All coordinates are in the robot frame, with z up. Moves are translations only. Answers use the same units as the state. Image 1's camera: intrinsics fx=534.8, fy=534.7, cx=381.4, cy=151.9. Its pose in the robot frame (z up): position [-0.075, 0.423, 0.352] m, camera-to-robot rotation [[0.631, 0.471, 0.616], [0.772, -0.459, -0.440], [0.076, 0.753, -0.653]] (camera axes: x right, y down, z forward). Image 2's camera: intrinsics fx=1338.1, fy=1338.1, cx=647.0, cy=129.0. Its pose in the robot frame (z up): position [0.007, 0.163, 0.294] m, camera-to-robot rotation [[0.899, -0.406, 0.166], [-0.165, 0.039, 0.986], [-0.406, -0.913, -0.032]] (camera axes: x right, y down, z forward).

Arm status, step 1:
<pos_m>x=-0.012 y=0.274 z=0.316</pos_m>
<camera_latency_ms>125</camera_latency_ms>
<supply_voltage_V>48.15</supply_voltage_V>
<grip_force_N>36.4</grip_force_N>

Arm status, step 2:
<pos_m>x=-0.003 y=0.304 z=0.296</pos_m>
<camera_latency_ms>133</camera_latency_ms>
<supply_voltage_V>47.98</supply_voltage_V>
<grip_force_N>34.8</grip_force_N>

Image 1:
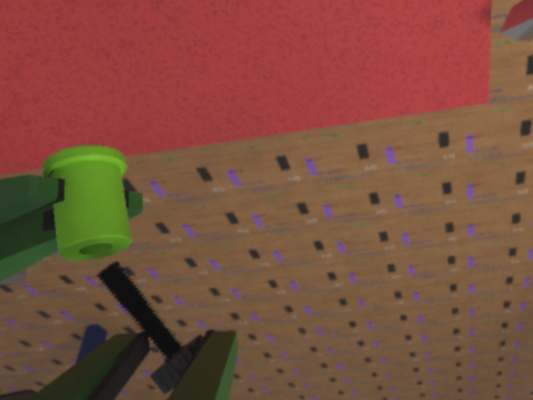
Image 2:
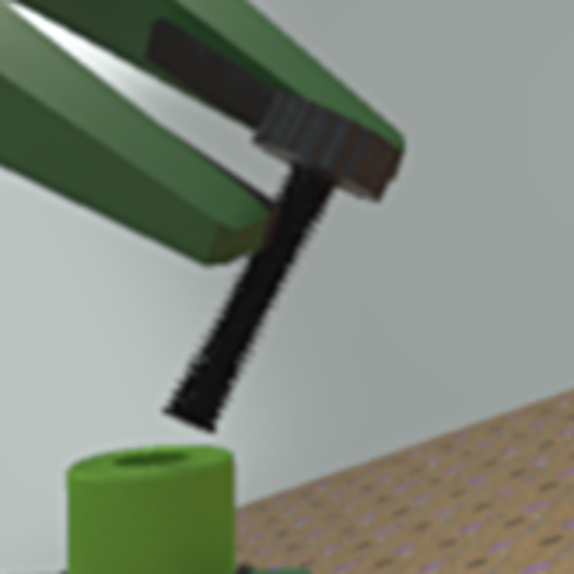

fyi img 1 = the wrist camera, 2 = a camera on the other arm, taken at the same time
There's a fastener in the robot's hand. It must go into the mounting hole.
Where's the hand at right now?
x=-0.003 y=0.304 z=0.296
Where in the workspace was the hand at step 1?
x=-0.012 y=0.274 z=0.316
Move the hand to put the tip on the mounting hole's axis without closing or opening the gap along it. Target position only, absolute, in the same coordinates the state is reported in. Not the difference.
x=-0.007 y=0.307 z=0.298
